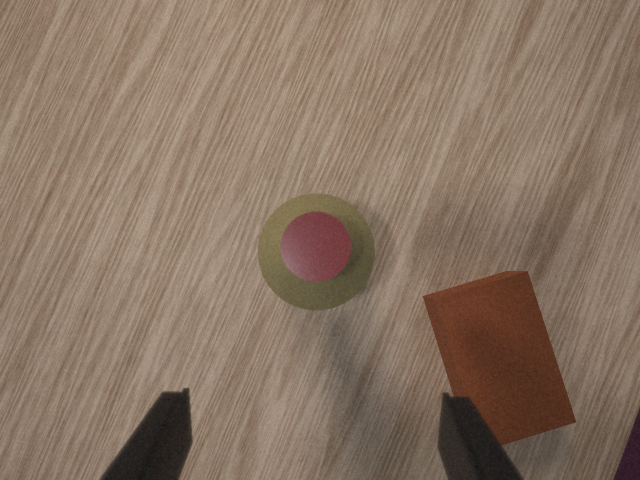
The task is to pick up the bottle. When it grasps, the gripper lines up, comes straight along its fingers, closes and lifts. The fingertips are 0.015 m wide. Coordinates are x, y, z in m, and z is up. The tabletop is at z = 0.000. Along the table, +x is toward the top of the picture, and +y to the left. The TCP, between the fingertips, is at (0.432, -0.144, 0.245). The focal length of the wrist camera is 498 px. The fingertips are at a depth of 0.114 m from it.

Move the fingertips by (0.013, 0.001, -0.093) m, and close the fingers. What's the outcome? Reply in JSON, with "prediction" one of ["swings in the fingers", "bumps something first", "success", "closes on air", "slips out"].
{"prediction": "closes on air"}

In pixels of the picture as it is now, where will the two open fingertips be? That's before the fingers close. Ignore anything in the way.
(245, 320) and (381, 322)

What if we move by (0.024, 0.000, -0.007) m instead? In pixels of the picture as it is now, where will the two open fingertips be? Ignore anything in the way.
(200, 305) and (431, 310)

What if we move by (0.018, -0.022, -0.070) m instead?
(299, 310) and (452, 313)
